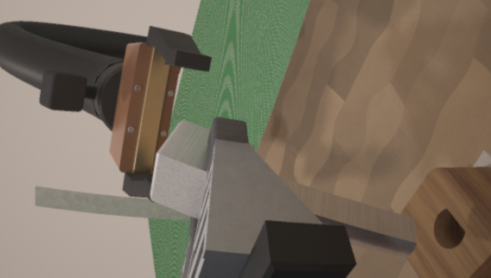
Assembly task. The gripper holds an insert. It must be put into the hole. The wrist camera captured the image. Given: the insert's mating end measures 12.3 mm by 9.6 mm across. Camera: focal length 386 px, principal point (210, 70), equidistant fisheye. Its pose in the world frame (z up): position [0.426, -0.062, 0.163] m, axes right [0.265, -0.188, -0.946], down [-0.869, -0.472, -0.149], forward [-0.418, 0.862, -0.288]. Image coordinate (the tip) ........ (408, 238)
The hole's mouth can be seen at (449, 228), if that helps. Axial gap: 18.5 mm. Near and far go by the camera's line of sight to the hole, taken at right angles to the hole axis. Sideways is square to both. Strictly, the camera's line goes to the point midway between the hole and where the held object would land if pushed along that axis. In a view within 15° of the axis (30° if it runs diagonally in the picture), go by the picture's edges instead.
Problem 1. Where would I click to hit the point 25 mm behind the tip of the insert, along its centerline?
(329, 215)

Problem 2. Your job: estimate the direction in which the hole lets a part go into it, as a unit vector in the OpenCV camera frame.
[0.95, 0.15, 0.29]

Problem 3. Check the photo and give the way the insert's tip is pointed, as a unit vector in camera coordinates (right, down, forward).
[0.93, 0.31, -0.18]

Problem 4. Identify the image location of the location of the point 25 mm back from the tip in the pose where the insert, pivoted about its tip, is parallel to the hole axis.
(340, 247)

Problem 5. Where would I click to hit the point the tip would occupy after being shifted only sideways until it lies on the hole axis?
(411, 235)

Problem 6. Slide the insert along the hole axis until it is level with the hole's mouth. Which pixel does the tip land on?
(447, 231)

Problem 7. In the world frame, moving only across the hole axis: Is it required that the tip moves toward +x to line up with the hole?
Yes

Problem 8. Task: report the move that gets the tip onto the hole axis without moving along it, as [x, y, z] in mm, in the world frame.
[1.2, 0.1, 0.0]

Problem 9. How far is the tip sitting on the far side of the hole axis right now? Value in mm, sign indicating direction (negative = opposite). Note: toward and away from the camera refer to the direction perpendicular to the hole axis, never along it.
1

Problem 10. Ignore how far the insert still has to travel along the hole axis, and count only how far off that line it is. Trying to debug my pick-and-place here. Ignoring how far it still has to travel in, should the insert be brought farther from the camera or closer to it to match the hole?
Closer

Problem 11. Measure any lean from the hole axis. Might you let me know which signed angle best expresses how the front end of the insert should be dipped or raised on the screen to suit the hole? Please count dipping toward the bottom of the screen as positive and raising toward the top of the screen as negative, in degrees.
-21°

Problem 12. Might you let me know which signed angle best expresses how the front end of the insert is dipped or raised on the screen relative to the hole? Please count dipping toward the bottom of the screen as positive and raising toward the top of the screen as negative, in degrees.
+21°

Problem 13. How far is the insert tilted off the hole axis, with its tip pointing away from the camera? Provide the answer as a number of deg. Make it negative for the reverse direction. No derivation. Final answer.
-20

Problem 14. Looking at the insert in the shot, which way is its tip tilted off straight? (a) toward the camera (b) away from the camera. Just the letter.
a

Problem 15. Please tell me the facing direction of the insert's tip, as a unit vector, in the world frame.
[0.06, -0.48, -0.88]

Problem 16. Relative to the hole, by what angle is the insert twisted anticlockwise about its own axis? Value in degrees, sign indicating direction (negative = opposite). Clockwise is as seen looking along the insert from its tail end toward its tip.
-2

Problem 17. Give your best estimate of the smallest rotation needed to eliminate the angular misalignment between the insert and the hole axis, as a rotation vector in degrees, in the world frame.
[29, 3, 0]

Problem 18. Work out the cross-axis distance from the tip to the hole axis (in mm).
1 mm
